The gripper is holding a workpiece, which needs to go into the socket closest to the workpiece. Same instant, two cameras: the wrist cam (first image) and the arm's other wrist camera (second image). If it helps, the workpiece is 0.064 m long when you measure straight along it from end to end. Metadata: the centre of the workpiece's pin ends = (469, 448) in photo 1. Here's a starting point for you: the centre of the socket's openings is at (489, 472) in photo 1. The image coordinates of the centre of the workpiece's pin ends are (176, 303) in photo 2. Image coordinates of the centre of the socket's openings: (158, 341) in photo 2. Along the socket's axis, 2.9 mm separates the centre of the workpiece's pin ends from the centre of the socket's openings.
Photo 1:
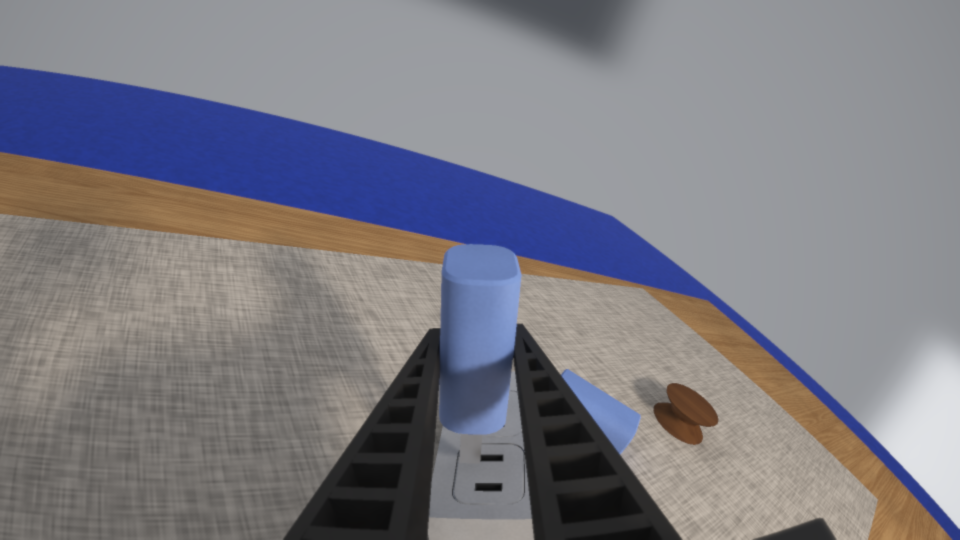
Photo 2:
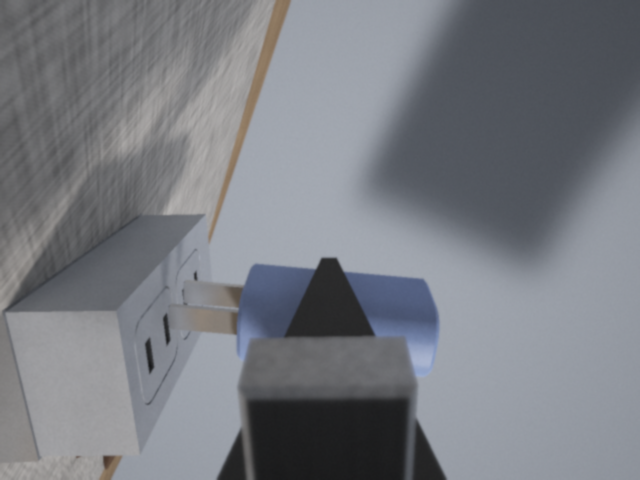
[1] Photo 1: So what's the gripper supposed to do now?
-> Tilt the workpiece's tail end 6° to the left, pivoting on its tip. Twist it 4° clockwise, as seen from its tail end. Shift the workpiece 5.6 mm to the right and 8.6 mm nearer to the camera. Then push it straight in.
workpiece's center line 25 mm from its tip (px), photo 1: (473, 387)
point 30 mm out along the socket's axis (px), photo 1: (485, 396)
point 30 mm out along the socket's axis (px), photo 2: (281, 340)
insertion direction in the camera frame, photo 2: [-1.00, 0.02, 0.02]
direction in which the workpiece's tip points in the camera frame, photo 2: [-1.00, -0.09, -0.01]
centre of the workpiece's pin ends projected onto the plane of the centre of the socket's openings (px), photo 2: (165, 303)
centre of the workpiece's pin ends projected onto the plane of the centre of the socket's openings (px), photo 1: (470, 454)
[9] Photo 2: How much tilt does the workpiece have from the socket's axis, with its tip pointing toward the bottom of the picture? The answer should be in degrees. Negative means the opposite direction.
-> -6
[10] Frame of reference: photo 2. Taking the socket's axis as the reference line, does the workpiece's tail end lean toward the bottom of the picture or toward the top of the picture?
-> down
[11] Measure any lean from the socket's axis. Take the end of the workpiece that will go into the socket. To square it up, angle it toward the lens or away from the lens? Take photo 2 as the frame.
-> Away from the lens
